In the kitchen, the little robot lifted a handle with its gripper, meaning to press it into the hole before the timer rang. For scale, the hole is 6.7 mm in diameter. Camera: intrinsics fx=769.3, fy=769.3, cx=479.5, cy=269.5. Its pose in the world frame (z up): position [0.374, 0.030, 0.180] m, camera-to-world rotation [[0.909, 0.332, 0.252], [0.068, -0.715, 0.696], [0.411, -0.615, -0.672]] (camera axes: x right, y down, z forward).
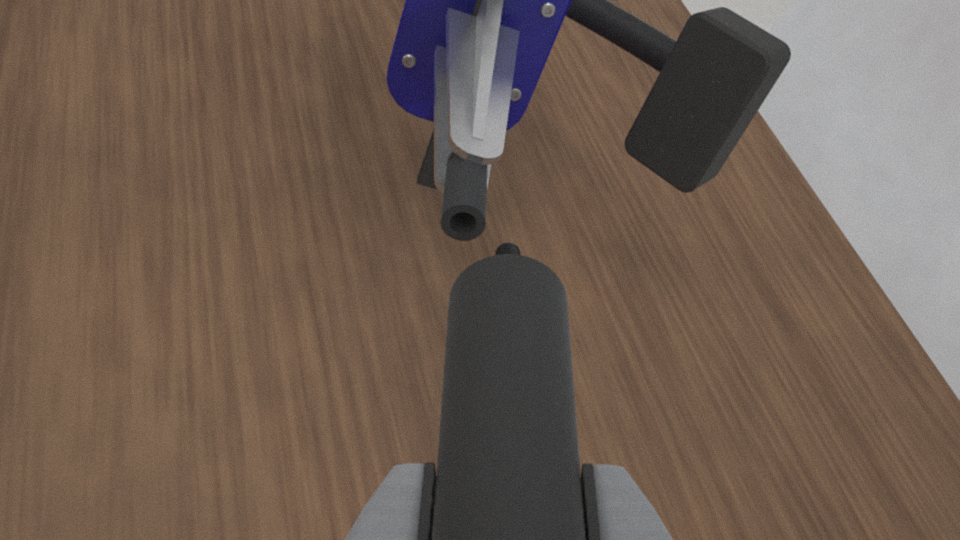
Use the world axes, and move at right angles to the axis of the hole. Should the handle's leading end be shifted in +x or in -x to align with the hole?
-x
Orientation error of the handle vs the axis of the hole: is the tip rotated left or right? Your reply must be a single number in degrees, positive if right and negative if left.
+1
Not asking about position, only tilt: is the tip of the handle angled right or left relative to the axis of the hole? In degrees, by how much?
right, 1 degree
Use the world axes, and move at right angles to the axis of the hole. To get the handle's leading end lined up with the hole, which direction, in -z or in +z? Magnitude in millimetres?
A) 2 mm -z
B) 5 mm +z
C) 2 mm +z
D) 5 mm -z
D
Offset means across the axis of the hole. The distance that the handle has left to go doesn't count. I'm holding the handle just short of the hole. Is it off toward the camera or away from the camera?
It's off toward the camera.
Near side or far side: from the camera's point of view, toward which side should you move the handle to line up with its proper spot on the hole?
Far side
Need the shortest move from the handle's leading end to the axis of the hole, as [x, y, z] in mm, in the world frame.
[-9.6, -0.5, -5.2]
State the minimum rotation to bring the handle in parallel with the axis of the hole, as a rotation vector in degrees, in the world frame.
[8, 0, 4]
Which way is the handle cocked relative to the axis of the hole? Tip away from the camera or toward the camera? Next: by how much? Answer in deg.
away, 9 degrees
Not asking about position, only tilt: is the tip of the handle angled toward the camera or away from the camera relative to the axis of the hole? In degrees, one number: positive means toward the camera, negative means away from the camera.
-9
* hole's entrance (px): (463, 223)
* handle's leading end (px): (507, 252)
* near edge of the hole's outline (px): (463, 212)
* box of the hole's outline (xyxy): [449, 212, 476, 233]
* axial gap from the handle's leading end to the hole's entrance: 12 mm
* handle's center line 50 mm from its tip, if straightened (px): (508, 424)
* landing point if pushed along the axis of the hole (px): (507, 221)
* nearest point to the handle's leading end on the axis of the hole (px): (461, 254)
